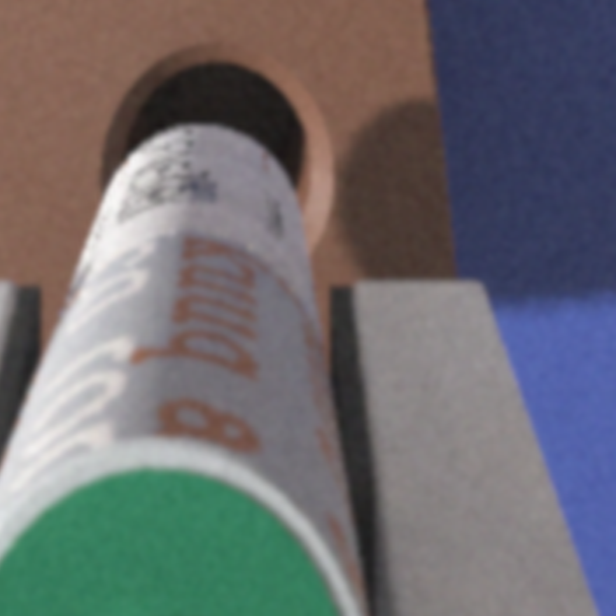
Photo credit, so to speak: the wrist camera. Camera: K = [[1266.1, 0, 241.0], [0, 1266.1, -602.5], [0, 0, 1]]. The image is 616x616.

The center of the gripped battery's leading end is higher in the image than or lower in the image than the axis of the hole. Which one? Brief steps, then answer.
Tip at (200, 242), hole at (216, 172)
Gap along the axis ≈ 13.3 mm
Pushed straight in, it lands at (205, 201)
Its miss has a component of 29.3 px toward the bottom of the picture
Scale that way ≈ 11.68 px/mm
Offset = 29.3 / 11.68 = 2.5 mm
Answer: Lower

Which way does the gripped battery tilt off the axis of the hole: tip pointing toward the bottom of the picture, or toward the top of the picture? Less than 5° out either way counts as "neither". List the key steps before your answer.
Tip at (200, 242)
50 mm back along its center line: (171, 530)
If it were straight, that would be at (169, 538)
The difference has a component of 7.9 px toward the top of the picture
At about 24.36 px/mm, that's 7.9 / 24.36 = 0.3 mm
Its back end leans asin(0.3 / 50) = 0° that way
Answer: neither
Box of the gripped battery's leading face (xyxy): [97, 124, 304, 365]
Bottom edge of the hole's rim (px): (216, 284)
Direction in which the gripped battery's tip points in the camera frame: [0.00, 0.33, 0.94]
